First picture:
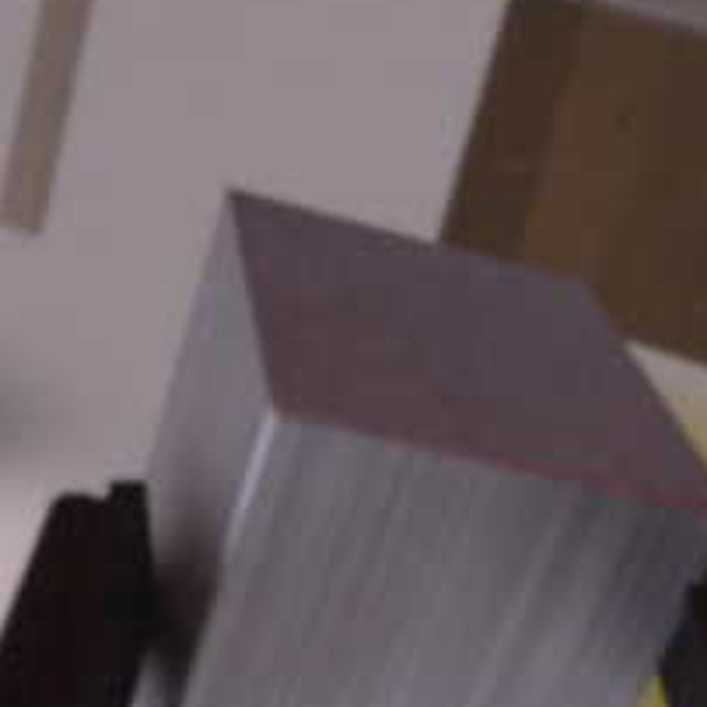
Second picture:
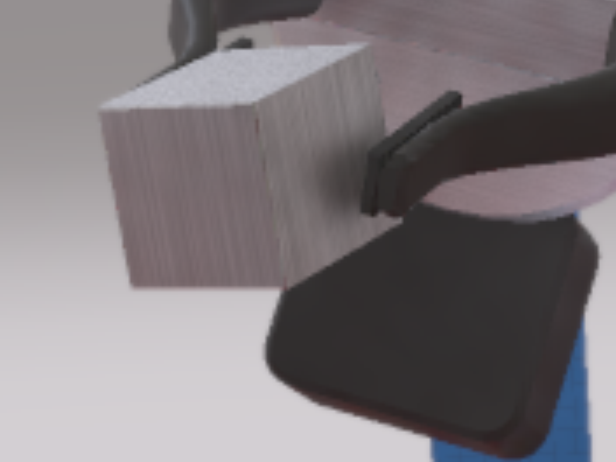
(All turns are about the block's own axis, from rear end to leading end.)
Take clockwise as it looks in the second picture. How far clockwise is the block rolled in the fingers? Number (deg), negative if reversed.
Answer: -19
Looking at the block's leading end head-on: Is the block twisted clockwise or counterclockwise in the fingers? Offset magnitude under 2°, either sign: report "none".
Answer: Counterclockwise
